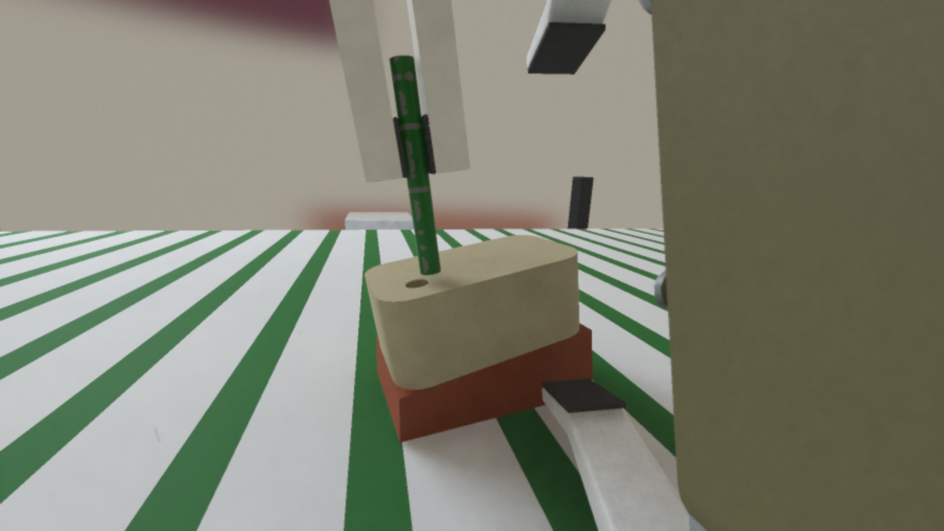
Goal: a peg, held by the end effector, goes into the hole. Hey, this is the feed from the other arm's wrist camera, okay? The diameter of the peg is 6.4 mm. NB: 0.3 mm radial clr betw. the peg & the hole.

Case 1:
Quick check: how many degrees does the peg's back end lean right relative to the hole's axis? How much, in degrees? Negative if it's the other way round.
1

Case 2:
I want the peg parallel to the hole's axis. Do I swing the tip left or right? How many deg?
1° right

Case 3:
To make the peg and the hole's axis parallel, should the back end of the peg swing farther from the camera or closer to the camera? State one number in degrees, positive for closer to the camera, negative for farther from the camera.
1

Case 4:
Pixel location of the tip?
(430, 271)

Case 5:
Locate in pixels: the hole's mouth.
(417, 283)

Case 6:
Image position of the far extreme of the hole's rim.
(417, 279)

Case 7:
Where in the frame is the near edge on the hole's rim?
(417, 287)

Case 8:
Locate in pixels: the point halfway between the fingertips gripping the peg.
(417, 175)

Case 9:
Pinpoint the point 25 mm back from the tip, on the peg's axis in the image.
(419, 188)

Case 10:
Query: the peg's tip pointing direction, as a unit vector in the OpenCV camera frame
[0.10, 0.95, 0.28]

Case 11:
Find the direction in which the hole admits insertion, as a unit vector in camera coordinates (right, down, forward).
[0.11, 0.95, 0.31]

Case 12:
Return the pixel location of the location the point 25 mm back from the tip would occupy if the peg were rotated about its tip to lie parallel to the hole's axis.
(417, 188)

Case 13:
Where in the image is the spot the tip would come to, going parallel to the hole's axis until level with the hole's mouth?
(432, 280)
